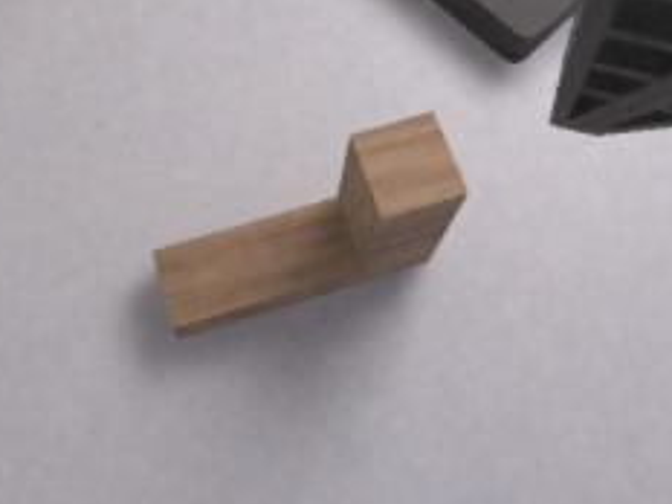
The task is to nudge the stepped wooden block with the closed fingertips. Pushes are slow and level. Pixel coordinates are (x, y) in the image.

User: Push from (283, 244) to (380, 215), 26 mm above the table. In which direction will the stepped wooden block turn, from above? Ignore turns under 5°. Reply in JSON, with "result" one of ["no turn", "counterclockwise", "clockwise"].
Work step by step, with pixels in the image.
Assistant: In the image, it goes mostly right.
The center of mass is at (338, 230).
The push's line passes through the center of mass.
Pushing right, through the center of mass, slides it with almost no turn.
Answer: {"result": "no turn"}
